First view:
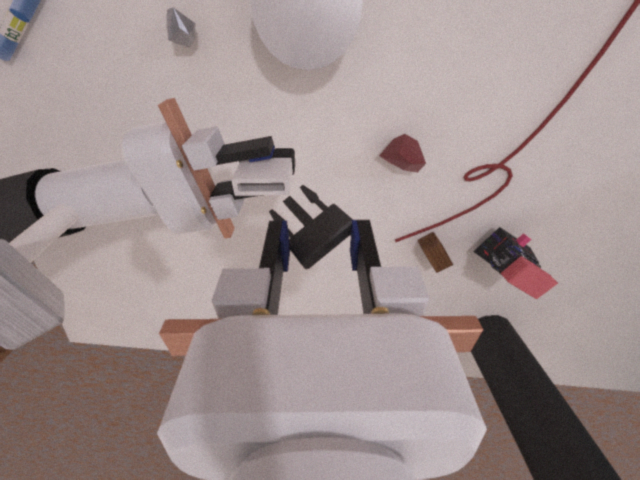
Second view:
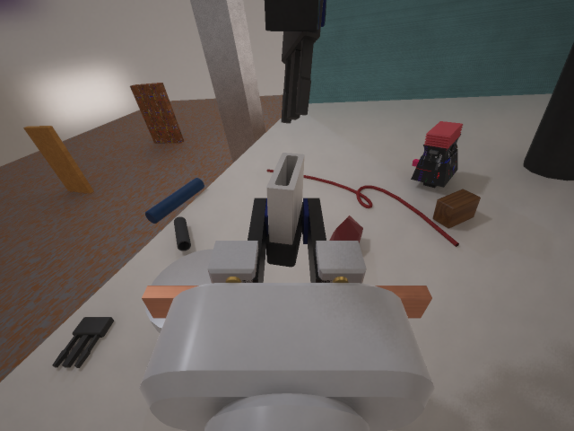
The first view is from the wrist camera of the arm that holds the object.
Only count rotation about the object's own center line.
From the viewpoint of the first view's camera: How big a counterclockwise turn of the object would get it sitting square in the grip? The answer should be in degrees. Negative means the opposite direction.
-26
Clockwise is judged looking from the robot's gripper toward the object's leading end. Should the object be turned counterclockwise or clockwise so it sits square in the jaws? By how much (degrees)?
26 degrees clockwise
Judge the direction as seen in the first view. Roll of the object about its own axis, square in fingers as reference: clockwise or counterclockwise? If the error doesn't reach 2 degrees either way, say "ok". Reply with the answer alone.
Counterclockwise
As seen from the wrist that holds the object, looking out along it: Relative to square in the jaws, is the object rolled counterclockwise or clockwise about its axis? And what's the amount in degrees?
26 degrees counterclockwise
